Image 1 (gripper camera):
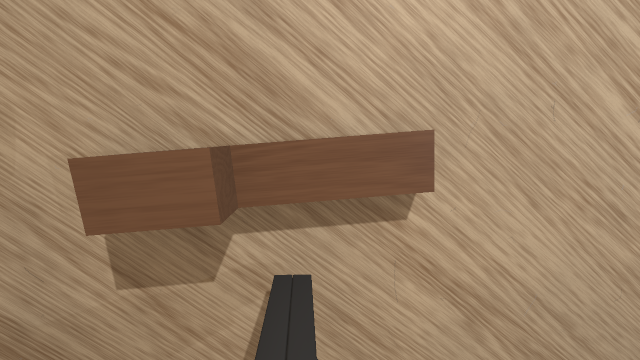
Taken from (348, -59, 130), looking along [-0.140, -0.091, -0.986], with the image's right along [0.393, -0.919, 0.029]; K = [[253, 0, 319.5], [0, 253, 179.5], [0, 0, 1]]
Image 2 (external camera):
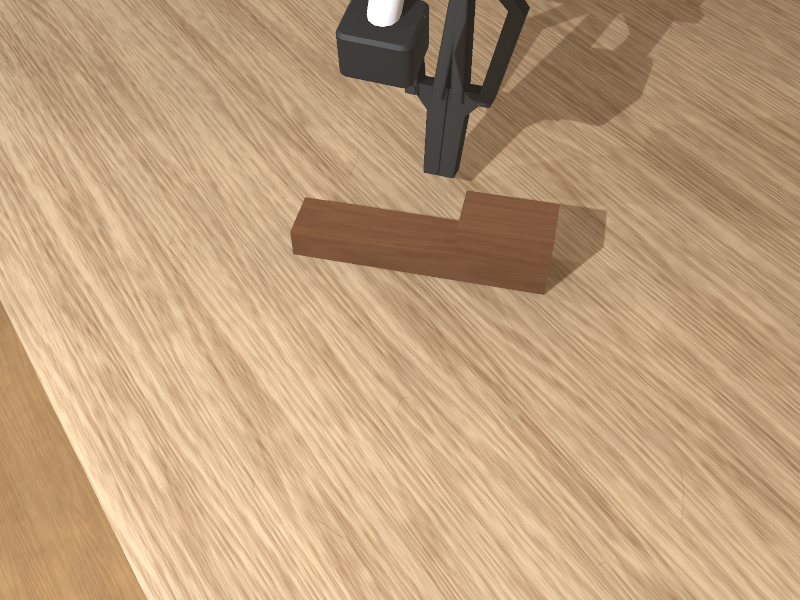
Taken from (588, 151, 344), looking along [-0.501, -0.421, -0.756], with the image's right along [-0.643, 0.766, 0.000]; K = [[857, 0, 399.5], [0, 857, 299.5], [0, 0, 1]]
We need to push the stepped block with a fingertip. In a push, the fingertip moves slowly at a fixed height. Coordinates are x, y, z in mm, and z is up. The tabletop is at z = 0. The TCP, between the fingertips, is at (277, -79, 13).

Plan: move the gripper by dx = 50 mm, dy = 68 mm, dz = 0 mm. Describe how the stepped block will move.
It slides, and turns clockwise by about 15° (seen from above).

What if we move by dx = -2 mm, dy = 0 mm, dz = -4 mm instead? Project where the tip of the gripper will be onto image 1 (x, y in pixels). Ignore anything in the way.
(292, 284)

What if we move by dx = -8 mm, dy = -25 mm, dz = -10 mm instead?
(331, 302)

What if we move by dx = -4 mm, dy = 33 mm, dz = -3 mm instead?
(229, 265)
